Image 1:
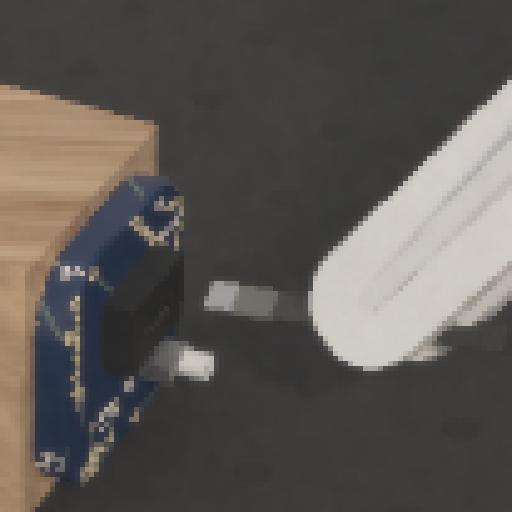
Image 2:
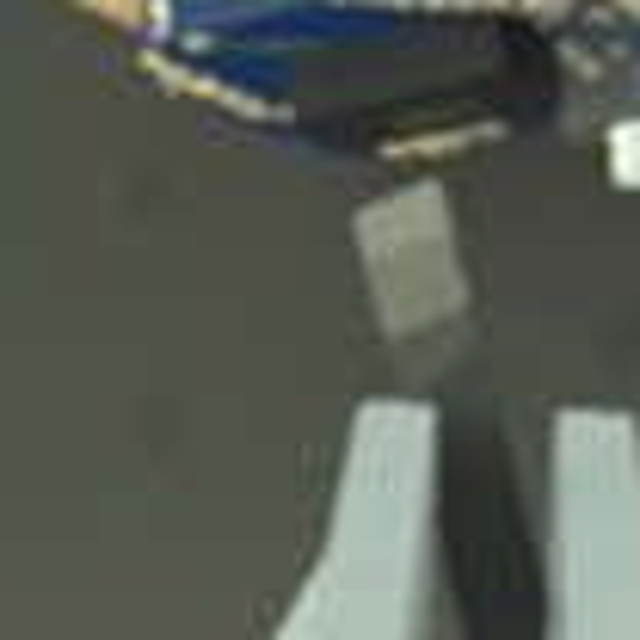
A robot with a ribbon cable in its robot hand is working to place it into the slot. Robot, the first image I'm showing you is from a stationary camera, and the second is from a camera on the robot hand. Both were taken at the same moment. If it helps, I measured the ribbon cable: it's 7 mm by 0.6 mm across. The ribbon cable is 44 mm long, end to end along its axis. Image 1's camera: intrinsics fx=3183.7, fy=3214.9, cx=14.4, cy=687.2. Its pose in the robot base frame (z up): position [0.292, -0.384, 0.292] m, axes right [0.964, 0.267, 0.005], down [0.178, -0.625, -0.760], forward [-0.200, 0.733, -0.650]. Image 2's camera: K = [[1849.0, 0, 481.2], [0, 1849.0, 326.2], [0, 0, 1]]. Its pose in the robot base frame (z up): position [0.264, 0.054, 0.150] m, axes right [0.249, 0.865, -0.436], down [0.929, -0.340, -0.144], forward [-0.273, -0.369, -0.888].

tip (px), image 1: (208, 295)
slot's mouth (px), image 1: (158, 315)
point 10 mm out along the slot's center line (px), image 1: (219, 332)
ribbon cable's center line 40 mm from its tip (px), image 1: (479, 335)
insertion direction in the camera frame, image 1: [-0.89, -0.30, 0.34]
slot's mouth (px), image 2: (428, 114)
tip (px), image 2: (395, 197)
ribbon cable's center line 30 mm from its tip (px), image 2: (499, 590)
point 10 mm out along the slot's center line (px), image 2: (438, 239)
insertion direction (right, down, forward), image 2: [-0.08, -0.98, 0.20]
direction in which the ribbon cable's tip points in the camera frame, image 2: [-0.25, -0.93, 0.28]
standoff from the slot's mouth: 7.9 mm
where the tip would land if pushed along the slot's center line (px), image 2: (388, 95)
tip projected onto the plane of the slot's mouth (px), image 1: (159, 281)

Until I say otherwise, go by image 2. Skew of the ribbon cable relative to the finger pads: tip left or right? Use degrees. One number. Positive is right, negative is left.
-17

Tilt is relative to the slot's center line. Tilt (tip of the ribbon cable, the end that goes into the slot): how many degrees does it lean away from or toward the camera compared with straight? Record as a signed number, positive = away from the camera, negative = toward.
6°

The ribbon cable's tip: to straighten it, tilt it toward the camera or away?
Toward, by 6°.

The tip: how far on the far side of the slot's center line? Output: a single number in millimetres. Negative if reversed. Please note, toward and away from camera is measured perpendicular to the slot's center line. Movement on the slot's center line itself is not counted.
-5.2

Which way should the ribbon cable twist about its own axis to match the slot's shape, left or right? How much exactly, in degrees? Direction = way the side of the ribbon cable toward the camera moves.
0°

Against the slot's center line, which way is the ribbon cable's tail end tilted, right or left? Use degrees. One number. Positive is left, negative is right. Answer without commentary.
-10

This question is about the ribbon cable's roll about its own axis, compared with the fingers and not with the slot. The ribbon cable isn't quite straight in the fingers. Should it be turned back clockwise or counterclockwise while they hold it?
It should be turned back clockwise, 27 degrees.

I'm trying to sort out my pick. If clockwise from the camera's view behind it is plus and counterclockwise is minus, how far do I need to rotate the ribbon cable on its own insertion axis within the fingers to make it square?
27°

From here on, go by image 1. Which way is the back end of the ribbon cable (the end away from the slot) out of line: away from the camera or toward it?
Away from the camera

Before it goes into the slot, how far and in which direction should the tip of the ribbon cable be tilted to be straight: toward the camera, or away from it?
9° away from the camera
